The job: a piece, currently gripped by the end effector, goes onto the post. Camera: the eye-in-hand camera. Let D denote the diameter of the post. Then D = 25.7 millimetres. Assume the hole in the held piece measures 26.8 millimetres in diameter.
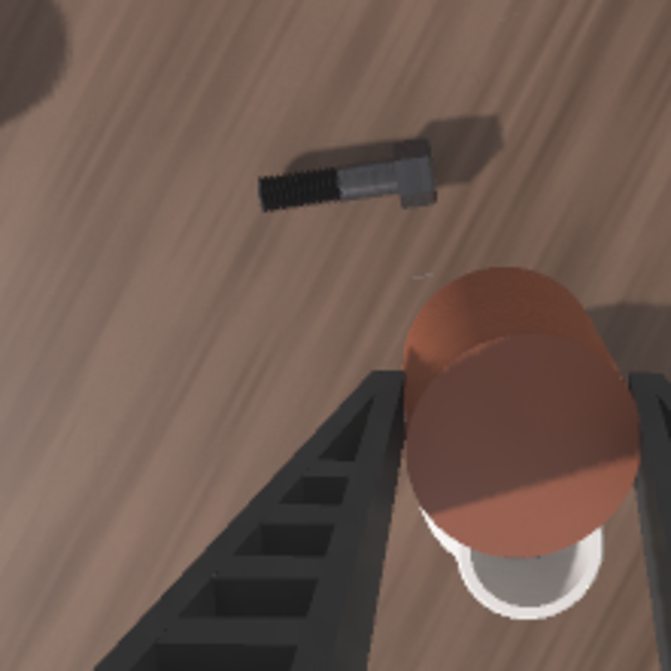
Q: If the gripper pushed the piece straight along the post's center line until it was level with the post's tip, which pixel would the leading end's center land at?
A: (496, 339)

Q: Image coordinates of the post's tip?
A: (531, 547)

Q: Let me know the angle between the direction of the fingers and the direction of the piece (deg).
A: 10°

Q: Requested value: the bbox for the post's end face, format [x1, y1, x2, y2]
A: [459, 477, 601, 617]

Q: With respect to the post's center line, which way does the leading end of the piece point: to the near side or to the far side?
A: near side

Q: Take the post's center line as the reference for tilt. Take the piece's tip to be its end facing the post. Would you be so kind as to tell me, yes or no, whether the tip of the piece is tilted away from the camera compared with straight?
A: No

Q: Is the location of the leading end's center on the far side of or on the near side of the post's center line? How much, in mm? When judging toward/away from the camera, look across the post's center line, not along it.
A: near side, 36.7 mm

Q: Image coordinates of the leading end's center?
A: (501, 360)

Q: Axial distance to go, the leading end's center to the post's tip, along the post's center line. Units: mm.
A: 13.3 mm

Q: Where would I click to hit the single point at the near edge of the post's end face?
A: (515, 479)

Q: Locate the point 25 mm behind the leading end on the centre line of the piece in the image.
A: (520, 431)
